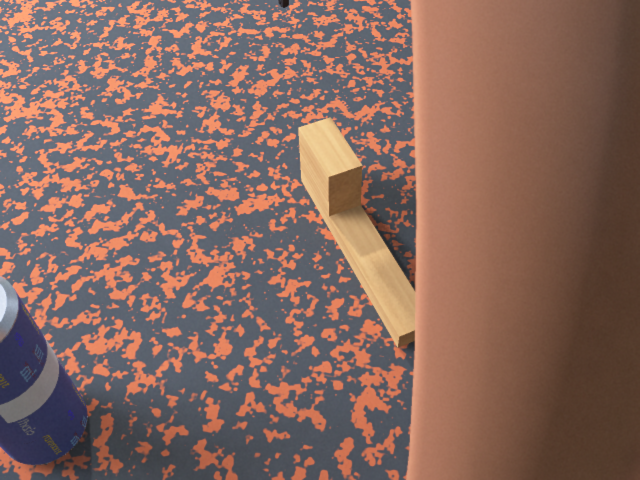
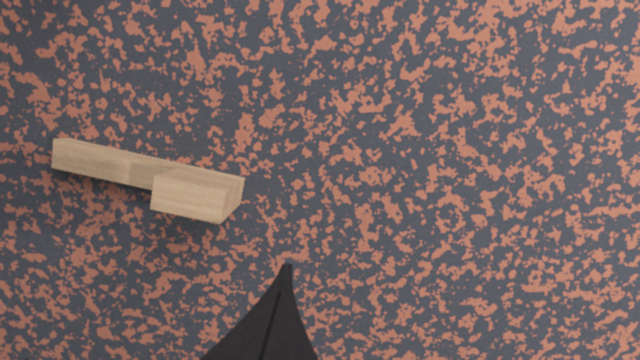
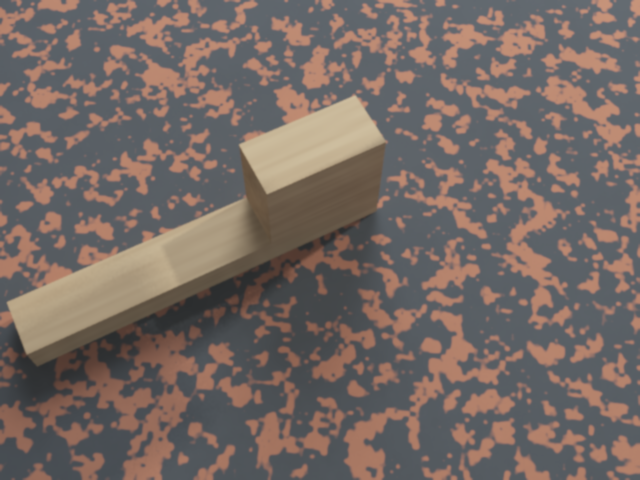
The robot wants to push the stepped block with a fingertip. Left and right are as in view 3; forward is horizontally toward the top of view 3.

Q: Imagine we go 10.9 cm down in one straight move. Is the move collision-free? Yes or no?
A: Yes
